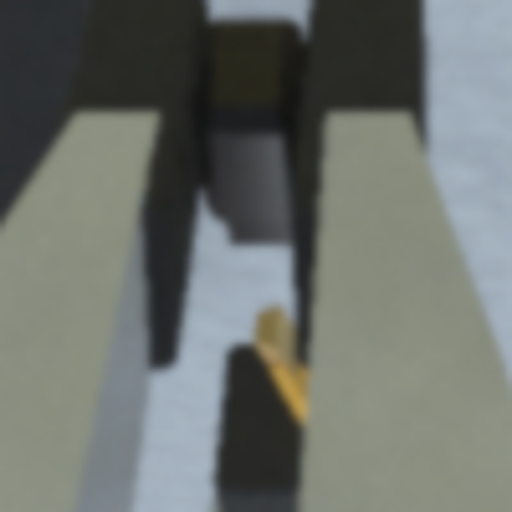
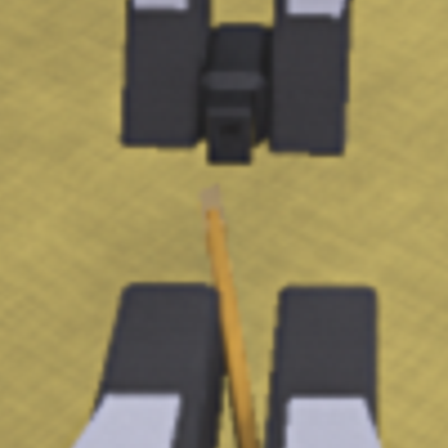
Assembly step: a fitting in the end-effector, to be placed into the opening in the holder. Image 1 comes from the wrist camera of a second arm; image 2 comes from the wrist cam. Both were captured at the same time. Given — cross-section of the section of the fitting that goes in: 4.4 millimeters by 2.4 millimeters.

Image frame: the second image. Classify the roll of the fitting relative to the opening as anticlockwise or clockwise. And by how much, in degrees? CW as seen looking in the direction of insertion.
anticlockwise, 1°

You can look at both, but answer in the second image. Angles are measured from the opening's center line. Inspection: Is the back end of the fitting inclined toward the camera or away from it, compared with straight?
The back end is inclined 3° away from the camera.

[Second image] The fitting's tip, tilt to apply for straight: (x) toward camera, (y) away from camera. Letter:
y

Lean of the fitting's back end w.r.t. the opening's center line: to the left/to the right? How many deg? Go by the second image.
right, 11°

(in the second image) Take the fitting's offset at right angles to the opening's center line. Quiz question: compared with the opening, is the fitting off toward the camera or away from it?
Toward it

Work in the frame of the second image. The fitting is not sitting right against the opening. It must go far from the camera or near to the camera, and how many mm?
Far from the camera, by 2 mm.
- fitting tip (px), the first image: (265, 326)
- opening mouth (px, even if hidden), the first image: (264, 206)
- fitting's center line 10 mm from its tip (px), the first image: (290, 363)
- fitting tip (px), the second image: (209, 199)
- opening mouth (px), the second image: (228, 139)
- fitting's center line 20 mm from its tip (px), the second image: (226, 311)
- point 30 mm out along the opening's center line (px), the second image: (206, 273)
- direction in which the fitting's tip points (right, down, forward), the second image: [-0.17, -0.41, 0.90]
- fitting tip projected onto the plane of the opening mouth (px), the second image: (223, 121)
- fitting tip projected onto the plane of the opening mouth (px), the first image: (254, 232)
